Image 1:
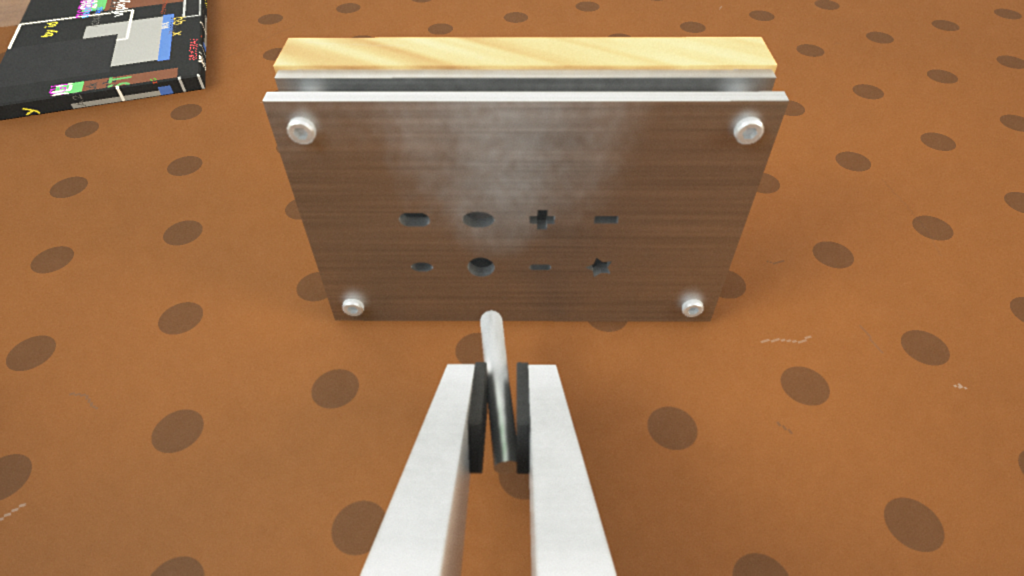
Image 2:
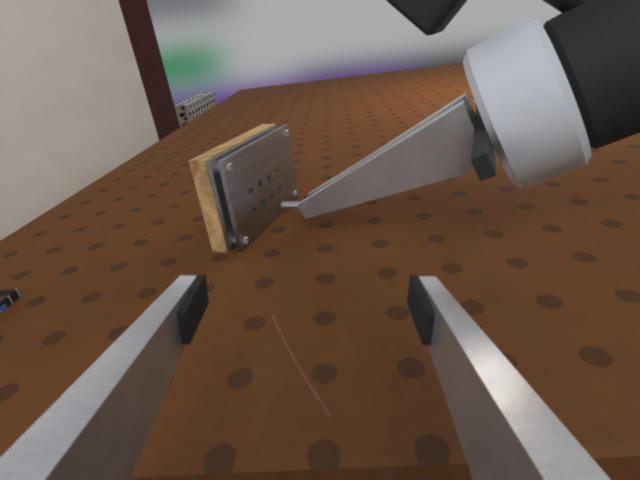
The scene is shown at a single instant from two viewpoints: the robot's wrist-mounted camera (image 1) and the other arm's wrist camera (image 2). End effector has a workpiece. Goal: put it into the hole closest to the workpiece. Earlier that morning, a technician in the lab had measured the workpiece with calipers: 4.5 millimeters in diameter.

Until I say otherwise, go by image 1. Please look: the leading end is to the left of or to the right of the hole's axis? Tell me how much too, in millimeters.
2.5 mm right

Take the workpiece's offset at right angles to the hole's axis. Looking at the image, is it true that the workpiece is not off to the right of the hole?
No
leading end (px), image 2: (280, 205)
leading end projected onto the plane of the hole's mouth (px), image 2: (265, 204)
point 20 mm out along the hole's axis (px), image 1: (476, 339)

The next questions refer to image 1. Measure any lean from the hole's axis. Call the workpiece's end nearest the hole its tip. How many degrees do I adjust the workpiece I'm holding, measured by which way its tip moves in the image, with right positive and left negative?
6.4°
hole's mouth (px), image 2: (263, 202)
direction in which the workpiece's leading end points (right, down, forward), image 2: [-0.96, -0.02, 0.27]
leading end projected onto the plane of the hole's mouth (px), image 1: (492, 274)
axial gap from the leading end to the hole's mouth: 11.4 mm

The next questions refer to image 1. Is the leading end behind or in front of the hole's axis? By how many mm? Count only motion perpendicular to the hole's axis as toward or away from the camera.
2.1 mm behind
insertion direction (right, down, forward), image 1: [0.01, -0.74, 0.67]
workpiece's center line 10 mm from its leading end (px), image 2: (295, 205)
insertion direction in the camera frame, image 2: [-0.93, -0.06, 0.37]
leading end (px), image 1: (490, 313)
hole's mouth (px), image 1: (481, 267)

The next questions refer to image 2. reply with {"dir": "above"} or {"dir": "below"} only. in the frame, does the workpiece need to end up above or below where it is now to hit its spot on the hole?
{"dir": "above"}
